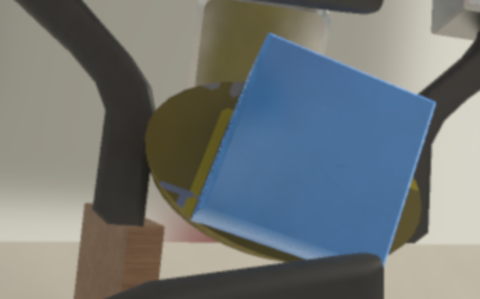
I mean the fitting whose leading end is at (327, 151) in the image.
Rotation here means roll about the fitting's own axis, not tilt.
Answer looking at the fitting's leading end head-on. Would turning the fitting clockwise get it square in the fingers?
No

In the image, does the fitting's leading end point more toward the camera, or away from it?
Toward

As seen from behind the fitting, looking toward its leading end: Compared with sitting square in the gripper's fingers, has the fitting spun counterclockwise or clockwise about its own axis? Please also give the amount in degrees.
Counterclockwise, 15 deg

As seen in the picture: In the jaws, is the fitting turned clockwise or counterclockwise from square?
Clockwise
